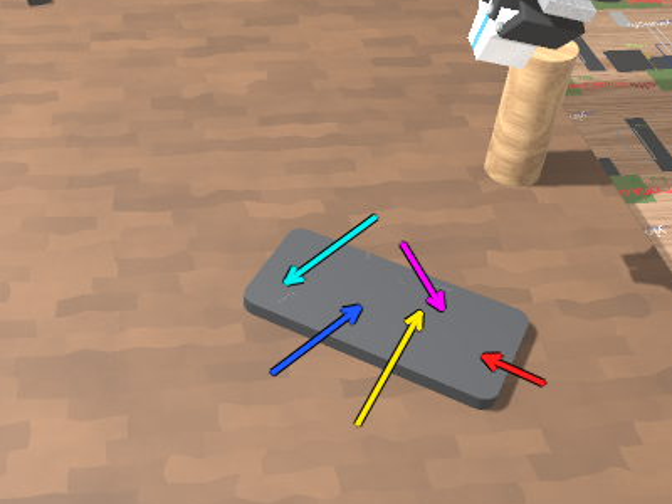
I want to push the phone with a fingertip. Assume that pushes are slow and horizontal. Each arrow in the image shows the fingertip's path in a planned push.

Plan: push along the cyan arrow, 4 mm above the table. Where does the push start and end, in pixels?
From (374, 217) to (287, 281)

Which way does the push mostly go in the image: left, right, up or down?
left

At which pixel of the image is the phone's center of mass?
(383, 311)

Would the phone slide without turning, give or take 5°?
No.
